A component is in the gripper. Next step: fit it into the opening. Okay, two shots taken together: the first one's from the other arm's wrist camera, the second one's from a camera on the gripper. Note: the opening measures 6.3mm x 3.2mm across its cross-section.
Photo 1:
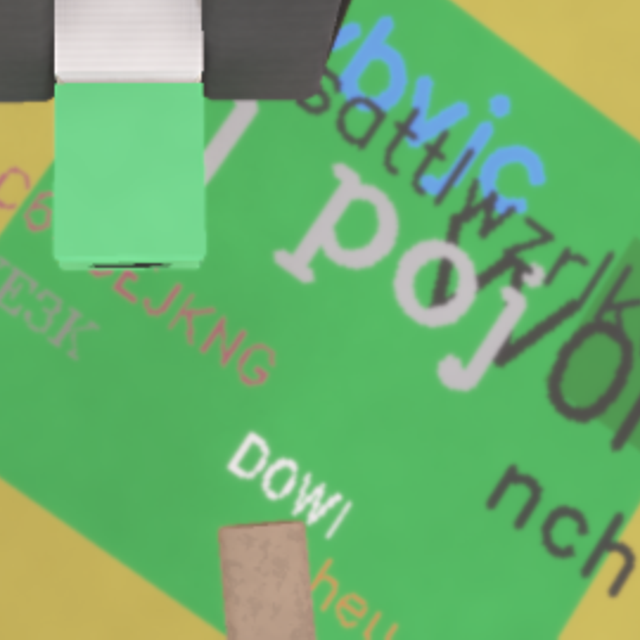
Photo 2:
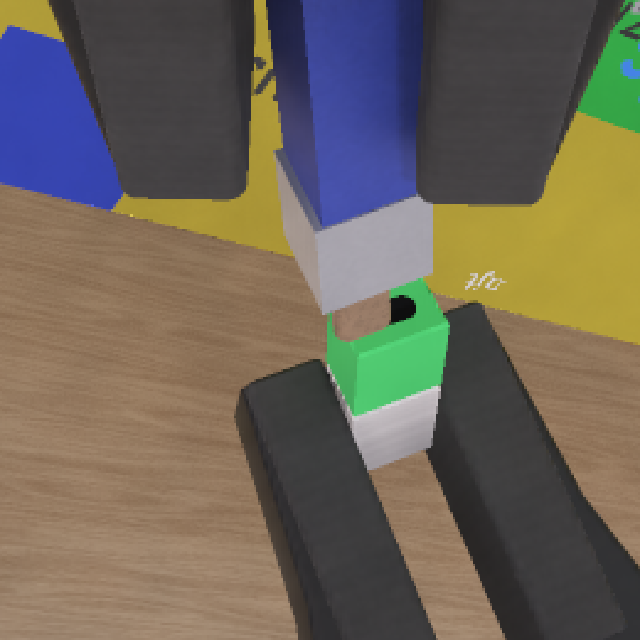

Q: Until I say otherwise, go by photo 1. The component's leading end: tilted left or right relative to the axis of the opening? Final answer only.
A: Left
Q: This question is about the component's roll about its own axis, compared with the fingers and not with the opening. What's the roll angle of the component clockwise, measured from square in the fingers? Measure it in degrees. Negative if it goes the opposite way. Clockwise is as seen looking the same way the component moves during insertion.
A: -24
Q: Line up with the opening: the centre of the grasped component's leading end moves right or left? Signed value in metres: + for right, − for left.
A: -0.0091
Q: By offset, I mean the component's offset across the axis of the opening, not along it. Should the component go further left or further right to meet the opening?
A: left
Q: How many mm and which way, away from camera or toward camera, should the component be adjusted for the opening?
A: 10.1 mm away from the camera.
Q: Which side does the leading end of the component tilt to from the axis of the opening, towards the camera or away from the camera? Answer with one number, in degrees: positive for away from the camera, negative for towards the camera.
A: -1
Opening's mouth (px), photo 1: (130, 265)
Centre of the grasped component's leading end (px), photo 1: (261, 524)
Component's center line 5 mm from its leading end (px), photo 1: (268, 602)
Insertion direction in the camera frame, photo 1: [-0.01, -0.98, 0.21]
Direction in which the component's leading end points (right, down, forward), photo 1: [-0.08, -0.98, 0.19]
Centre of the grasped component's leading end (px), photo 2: (362, 324)
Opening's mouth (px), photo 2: (389, 312)
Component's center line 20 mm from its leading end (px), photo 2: (354, 205)
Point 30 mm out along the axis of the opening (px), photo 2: (405, 146)
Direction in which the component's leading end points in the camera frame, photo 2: [0.04, 0.61, 0.79]
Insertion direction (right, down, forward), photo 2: [-0.03, 0.62, 0.79]
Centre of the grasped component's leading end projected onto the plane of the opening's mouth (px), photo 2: (355, 415)
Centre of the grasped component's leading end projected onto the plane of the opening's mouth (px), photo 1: (254, 250)
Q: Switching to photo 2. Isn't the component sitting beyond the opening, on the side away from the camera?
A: No
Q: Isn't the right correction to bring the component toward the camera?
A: No
